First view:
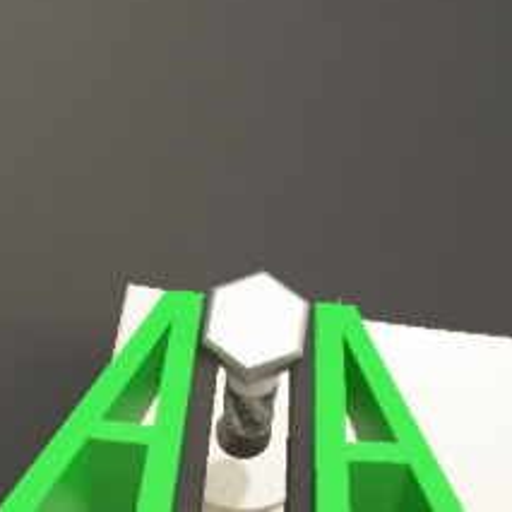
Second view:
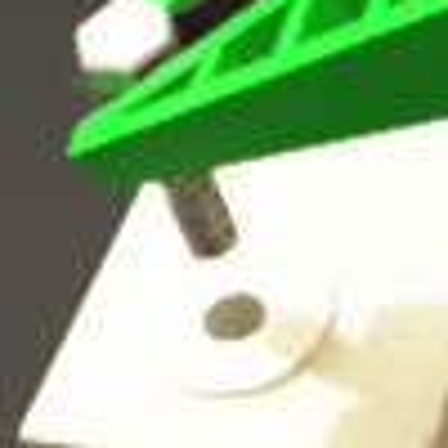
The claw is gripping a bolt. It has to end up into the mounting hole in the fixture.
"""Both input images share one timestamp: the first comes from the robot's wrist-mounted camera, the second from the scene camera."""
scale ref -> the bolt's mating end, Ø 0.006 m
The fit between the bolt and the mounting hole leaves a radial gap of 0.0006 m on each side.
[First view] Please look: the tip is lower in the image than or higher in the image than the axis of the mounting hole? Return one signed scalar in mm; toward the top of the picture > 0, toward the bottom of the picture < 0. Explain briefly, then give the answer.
Tip at (249, 413), mounting hole at (243, 432)
Gap along the axis ≈ 12.0 mm
Pushed straight in, it lands at (247, 437)
Its miss has a component of 4.9 px toward the bottom of the picture
Scale that way ≈ 7.58 px/mm
Offset = 4.9 / 7.58 = 0.6 mm
Answer: -0.6
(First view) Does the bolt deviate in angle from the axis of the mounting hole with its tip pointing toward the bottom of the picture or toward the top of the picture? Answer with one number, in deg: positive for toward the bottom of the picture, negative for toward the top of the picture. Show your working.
Tip at (249, 413)
30 mm back along its center line: (255, 331)
If it were straight, that would be at (257, 335)
The difference has a component of 3.9 px toward the top of the picture
At about 9.81 px/mm, that's 3.9 / 9.81 = 0.4 mm
Its rear end leans asin(0.4 / 30) = 1° that way, so its tip points toward the bottom of the picture
Answer: 1
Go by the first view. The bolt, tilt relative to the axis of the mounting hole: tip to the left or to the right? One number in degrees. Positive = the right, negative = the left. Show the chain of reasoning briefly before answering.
Tip at (249, 413)
30 mm back along its center line: (255, 331)
If it were straight, that would be at (257, 335)
The difference has a component of 1.9 px to the left
At about 10.55 px/mm, that's 1.9 / 10.55 = 0.2 mm
Its rear end leans asin(0.2 / 30) = 0° that way
Answer: 0
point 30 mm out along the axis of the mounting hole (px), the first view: (248, 364)
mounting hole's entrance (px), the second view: (234, 317)
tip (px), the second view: (212, 242)
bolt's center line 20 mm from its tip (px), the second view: (159, 118)
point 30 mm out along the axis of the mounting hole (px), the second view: (160, 133)
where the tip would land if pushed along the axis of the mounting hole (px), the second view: (241, 313)
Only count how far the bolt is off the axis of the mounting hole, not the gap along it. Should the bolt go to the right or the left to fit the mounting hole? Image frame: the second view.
It should go to the left.
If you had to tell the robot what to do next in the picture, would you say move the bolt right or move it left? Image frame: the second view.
I'd say move it left.
